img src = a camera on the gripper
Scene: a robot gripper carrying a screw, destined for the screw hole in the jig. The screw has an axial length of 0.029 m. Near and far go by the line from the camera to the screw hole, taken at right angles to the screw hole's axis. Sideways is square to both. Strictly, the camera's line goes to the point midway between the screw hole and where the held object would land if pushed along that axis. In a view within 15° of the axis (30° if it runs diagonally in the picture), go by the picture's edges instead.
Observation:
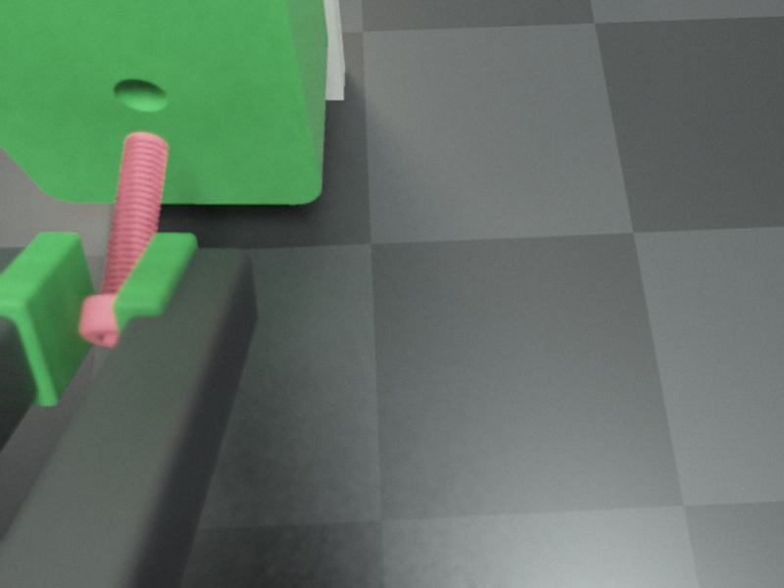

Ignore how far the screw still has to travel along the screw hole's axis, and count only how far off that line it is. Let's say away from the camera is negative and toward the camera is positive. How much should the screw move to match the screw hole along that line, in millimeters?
+1.8 mm
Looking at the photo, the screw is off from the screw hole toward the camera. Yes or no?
No
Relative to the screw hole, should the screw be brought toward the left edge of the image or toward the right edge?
It should be brought toward the left edge.
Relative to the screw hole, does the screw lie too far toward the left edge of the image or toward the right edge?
It lies too far toward the right edge.
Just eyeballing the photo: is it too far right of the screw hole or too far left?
It's too far right.
